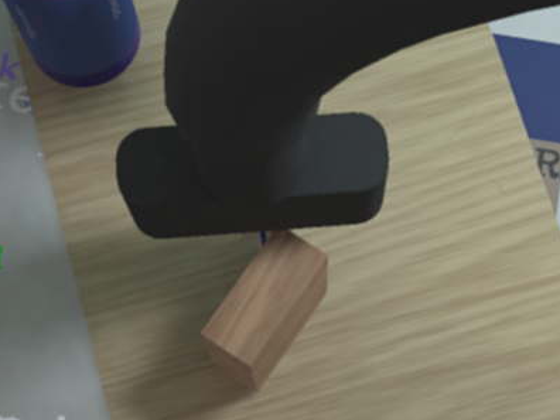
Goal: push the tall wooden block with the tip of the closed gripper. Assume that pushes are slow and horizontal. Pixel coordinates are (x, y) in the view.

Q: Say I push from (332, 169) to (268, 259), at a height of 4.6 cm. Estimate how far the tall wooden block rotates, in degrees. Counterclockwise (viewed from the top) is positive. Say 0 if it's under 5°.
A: 12
